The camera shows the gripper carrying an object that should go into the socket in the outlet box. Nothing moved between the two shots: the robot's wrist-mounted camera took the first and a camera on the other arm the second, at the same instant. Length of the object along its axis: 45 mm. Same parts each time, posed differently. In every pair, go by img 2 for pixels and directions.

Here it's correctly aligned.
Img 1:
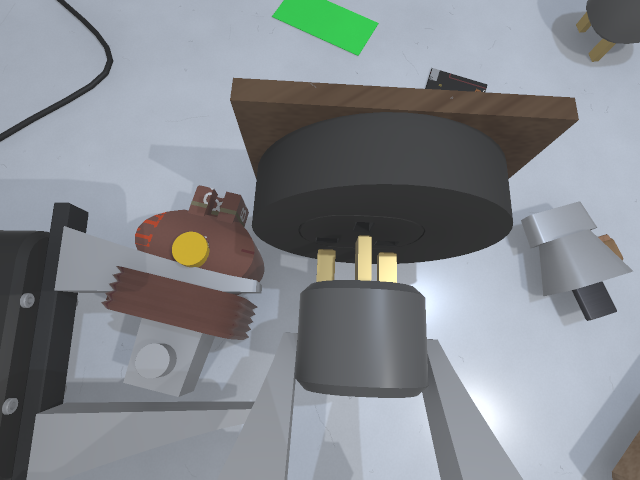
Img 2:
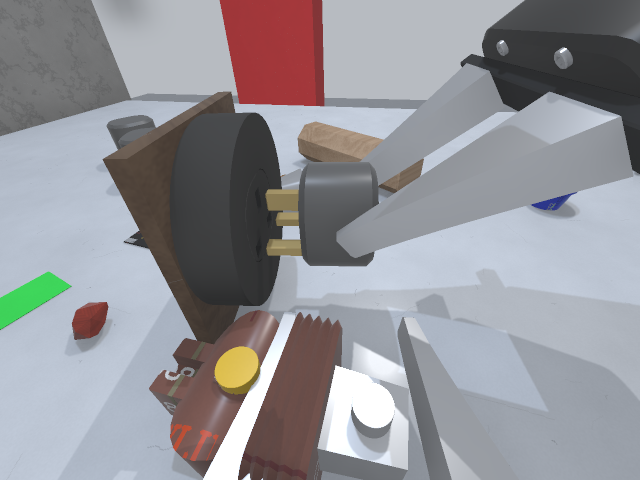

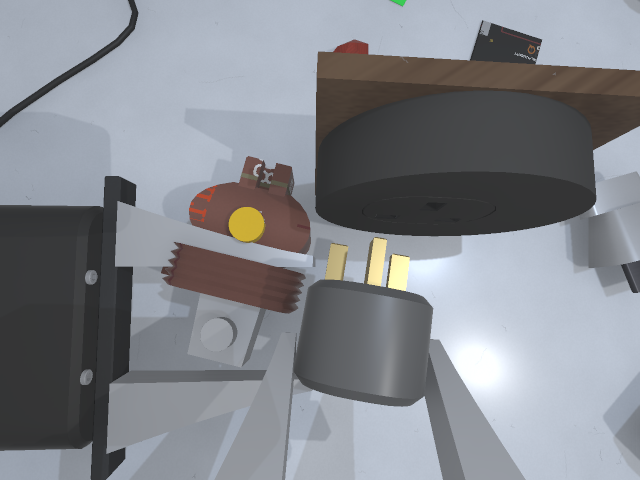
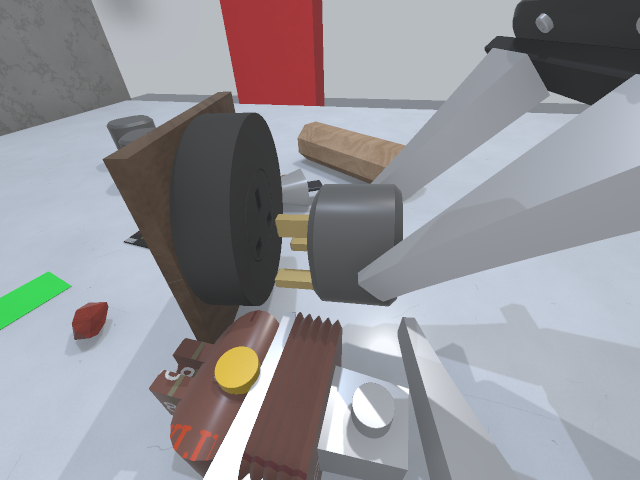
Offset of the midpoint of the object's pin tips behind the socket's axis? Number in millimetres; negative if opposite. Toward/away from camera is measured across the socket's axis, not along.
-12.6
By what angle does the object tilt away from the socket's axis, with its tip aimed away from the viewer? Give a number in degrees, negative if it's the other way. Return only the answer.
8
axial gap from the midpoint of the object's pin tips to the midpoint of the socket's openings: 11.6 mm

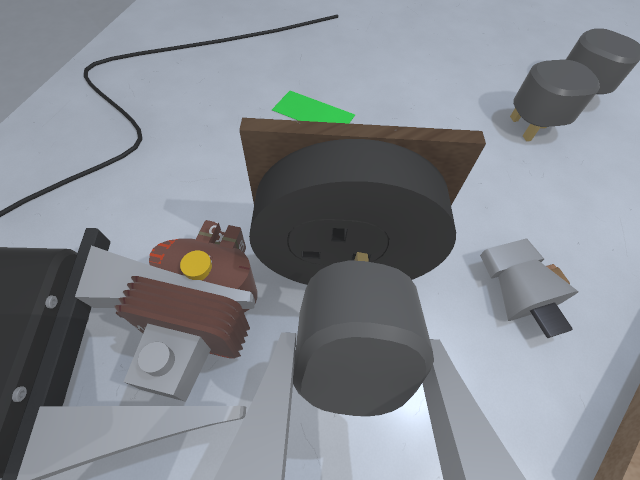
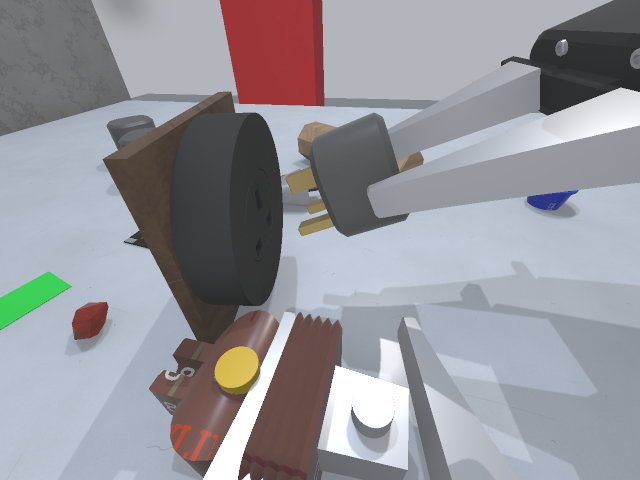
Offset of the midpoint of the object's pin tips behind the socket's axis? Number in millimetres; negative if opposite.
3.4
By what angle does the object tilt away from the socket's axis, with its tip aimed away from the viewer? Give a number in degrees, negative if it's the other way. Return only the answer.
12
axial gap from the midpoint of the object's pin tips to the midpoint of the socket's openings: 15.4 mm

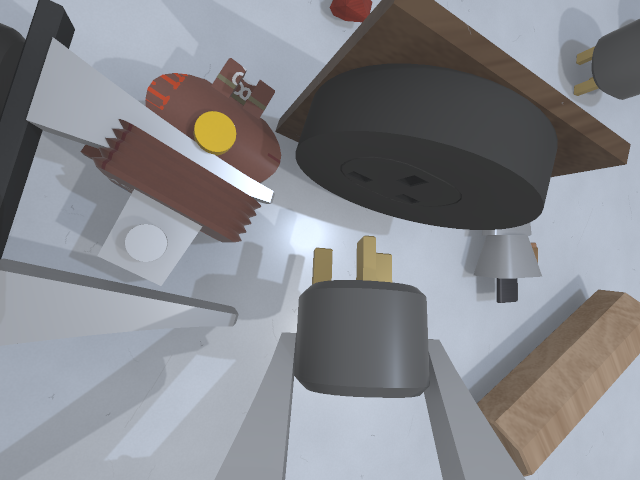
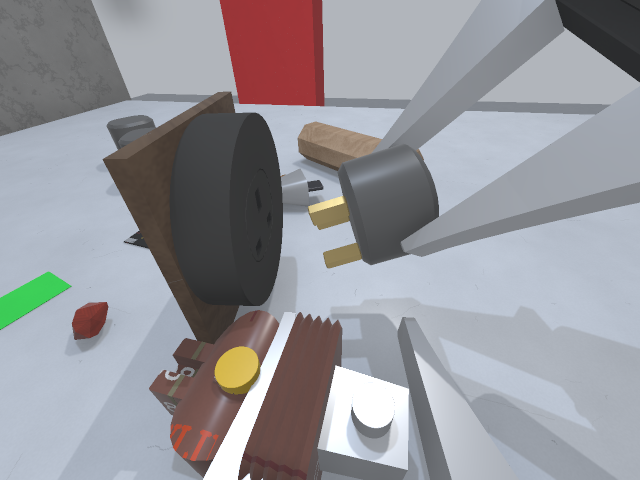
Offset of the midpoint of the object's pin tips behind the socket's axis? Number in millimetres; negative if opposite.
-4.8
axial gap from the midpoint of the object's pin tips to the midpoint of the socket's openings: 24.5 mm
